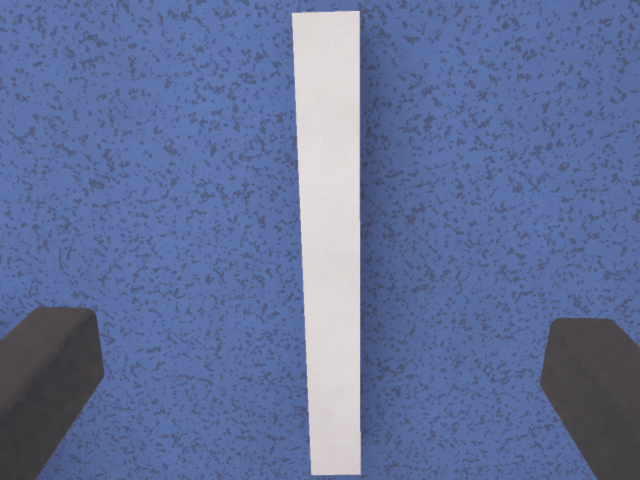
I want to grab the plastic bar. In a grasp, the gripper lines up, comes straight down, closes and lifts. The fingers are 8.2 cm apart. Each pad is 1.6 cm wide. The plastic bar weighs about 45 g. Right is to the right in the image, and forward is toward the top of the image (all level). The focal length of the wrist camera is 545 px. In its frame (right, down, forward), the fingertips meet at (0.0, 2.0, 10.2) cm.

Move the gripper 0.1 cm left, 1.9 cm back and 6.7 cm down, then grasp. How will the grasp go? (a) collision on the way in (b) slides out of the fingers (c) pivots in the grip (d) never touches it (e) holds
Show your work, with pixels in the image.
Open fingertips: (190, 283) and (451, 289)
Their height above the table: 2.4 cm
Way in: clear.
Between the pads: nothing. They close 0.7 cm short of it.
Answer: d

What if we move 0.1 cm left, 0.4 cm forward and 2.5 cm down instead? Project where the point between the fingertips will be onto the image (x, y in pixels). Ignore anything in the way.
(319, 273)
